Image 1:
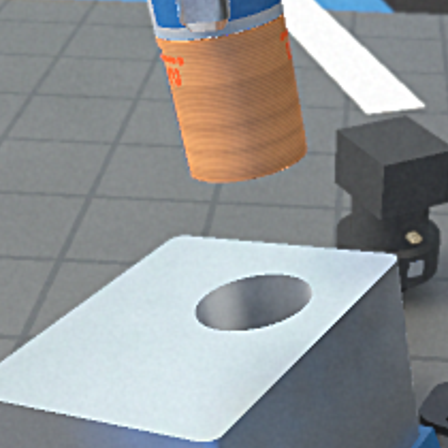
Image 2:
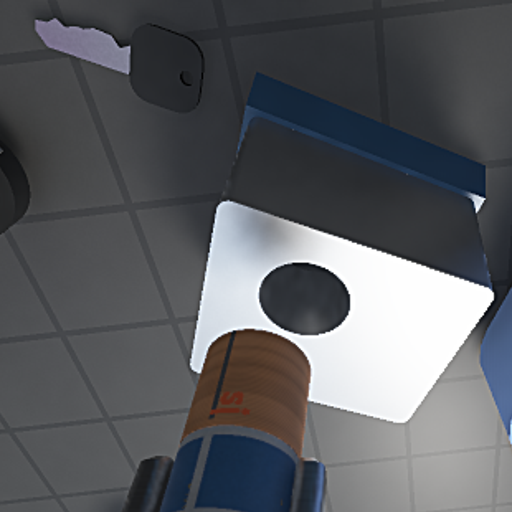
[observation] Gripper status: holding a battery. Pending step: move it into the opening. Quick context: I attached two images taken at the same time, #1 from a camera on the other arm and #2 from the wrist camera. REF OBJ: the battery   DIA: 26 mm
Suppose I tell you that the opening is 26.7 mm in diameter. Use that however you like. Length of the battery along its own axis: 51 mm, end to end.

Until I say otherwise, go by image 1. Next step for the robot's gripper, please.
Move the battery 5 mm to the left and 7 mm nearer to the camera. Then guide it straight in.
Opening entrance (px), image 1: [253, 301]
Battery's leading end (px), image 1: [247, 160]
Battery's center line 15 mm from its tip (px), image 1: [233, 90]
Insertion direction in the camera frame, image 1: [0.16, 0.82, 0.54]
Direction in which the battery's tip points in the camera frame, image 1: [0.16, 0.82, 0.54]
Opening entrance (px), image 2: [305, 301]
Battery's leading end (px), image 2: [259, 366]
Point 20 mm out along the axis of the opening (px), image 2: [298, 349]
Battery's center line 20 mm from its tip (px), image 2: [246, 430]
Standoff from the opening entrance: 29 mm
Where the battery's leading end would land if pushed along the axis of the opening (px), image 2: [274, 293]
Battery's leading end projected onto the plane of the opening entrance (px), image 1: [272, 283]
